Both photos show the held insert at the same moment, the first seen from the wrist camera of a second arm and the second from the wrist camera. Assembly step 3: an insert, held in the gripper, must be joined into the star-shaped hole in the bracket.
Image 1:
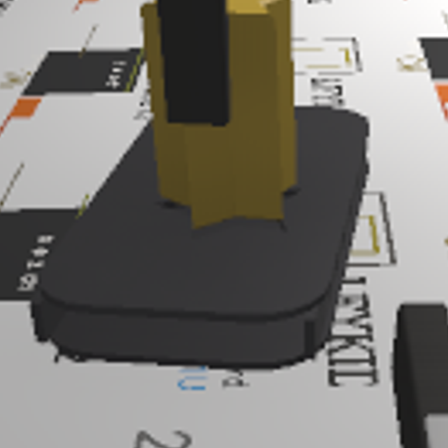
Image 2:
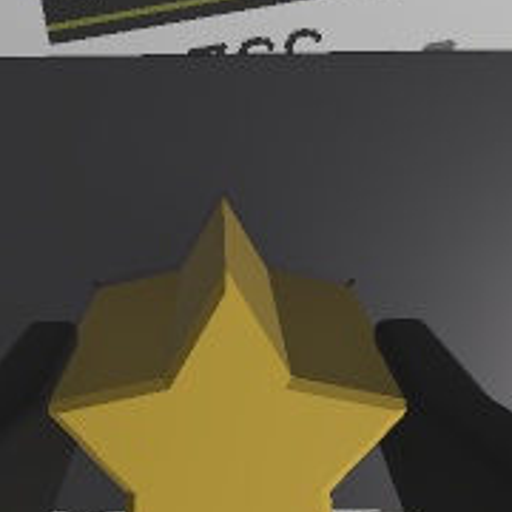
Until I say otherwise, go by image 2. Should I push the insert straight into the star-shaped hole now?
Yes. It's lined up and straight, so guide it straight in.
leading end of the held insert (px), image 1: (231, 201)
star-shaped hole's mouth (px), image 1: (231, 207)
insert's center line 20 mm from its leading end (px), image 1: (227, 140)
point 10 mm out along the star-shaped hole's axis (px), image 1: (229, 177)
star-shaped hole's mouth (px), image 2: (223, 322)
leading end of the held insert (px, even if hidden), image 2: (224, 324)
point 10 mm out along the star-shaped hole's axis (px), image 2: (223, 338)
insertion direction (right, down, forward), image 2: [0.02, -0.20, 0.98]
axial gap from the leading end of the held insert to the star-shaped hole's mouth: 0.002 m
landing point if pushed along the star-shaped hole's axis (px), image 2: (224, 322)
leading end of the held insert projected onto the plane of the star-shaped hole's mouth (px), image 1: (231, 206)

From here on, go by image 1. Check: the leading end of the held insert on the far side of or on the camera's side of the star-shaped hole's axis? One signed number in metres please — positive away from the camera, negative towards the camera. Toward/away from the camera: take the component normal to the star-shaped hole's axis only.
0.000
